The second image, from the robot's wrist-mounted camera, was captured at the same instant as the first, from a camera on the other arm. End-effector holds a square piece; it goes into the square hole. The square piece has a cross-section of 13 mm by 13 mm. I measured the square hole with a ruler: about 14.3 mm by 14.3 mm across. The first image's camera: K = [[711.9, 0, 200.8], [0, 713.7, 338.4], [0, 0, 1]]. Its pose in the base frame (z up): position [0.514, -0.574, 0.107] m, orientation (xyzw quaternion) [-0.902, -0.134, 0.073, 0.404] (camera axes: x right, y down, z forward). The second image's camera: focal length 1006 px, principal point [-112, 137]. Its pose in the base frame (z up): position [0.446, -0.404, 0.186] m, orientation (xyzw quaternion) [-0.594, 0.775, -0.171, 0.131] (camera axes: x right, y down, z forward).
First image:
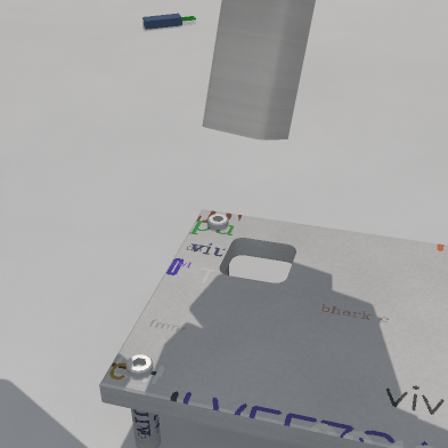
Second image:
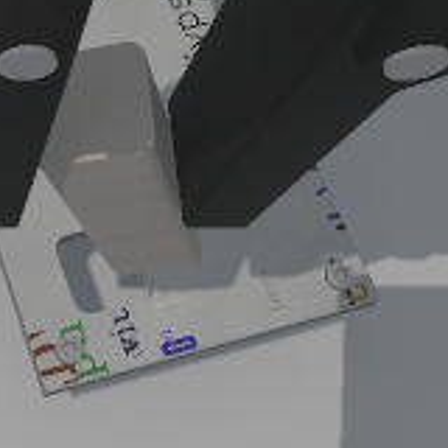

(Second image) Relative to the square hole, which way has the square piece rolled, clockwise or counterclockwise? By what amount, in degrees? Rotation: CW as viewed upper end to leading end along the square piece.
15° clockwise
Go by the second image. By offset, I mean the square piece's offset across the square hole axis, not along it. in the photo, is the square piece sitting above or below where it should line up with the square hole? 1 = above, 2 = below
2
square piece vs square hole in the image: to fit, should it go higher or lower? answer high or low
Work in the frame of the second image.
high
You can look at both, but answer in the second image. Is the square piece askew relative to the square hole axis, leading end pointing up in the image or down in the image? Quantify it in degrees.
1° up
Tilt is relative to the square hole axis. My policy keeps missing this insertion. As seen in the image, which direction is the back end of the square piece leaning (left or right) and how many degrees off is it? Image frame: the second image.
Left, 22 degrees
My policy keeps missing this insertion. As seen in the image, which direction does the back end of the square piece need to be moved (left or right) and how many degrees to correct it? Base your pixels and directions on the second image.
Right, 22 degrees
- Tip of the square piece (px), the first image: [245, 132]
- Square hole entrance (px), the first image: [258, 259]
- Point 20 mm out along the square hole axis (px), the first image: [261, 173]
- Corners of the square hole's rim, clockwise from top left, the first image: [234, 236], [298, 245], [284, 284], [216, 273]
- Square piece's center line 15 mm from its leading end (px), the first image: [261, 46]
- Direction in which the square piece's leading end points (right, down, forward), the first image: [-0.16, 0.91, 0.37]
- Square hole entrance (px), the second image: [104, 266]
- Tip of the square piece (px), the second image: [151, 228]
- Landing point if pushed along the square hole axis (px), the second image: [112, 284]
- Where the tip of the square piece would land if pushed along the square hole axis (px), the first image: [243, 257]
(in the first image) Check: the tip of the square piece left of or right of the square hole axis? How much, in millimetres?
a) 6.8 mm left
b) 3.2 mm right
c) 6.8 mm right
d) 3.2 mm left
d
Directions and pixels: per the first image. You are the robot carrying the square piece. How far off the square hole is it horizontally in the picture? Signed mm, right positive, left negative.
-3.2 mm
